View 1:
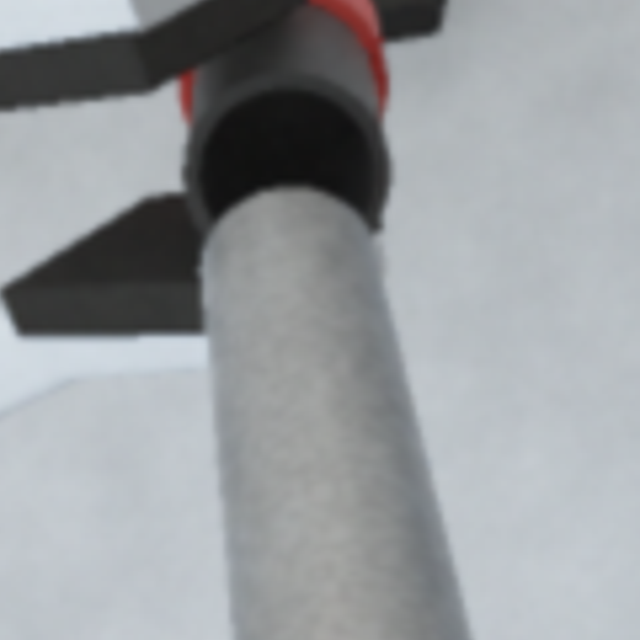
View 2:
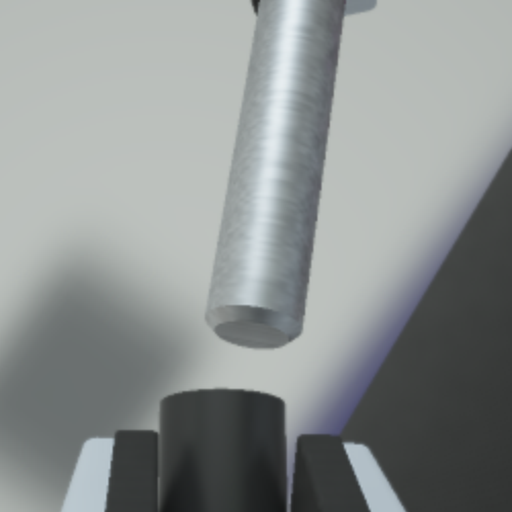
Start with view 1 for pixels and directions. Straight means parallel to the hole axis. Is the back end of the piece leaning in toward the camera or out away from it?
away
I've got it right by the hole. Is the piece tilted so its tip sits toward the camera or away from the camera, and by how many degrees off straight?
Tip toward the camera, 8°
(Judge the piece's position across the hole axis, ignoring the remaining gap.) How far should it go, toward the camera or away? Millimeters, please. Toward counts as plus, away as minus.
+4.3 mm
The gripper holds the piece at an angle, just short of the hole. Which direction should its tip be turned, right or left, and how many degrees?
Right, 3 degrees
